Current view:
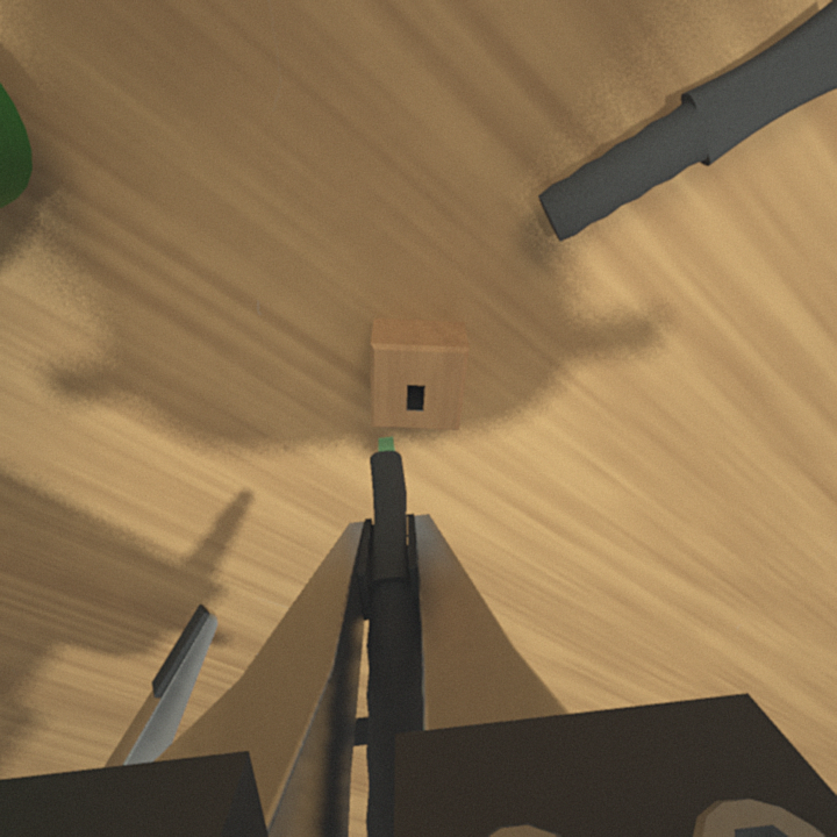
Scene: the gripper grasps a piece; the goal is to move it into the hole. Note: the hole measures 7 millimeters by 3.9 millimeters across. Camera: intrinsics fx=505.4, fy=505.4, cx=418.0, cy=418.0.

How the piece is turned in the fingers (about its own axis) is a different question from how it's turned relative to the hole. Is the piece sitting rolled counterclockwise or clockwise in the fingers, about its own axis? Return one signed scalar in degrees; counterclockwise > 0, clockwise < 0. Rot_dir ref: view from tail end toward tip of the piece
0

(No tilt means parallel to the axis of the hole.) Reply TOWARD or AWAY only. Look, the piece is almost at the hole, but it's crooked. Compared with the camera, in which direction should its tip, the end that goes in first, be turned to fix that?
AWAY

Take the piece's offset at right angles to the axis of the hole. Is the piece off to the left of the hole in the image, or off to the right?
It's off to the left.

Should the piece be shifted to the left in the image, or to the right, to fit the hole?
It should be shifted to the right.

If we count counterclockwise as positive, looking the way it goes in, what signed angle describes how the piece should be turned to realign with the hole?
-8°

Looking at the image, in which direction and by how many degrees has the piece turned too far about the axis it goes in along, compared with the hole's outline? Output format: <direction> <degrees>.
counterclockwise 8

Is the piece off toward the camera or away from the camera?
toward the camera

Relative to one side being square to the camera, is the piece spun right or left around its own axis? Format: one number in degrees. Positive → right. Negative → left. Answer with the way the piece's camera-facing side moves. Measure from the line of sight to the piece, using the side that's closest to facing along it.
-5

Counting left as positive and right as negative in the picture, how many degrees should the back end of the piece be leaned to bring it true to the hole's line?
4°

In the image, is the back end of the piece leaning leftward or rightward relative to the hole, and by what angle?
Rightward, 4°

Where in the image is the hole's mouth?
(415, 398)

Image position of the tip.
(387, 448)

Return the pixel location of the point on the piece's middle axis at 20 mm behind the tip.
(391, 528)

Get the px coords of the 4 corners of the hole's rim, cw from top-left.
(407, 385), (424, 385), (422, 410), (406, 410)

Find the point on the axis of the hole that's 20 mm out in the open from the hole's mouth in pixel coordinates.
(415, 453)

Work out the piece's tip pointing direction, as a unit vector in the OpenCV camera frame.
[-0.08, -0.64, 0.77]

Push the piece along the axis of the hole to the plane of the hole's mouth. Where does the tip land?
(391, 393)
